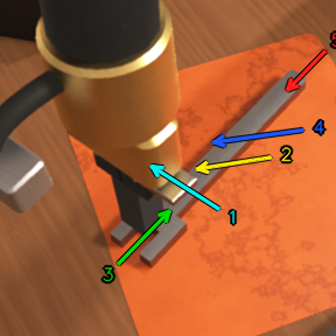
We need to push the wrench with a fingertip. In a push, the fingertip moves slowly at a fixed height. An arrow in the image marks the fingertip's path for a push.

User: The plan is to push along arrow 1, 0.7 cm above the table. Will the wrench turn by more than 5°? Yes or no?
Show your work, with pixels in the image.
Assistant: The push goes from (218, 208) to (152, 166).
In the image, it goes mostly left.
The center of mass is at (213, 165).
The push's line passes below the center of mass.
Pushing left, below the center of mass, turns it clockwise.
Answer: Yes
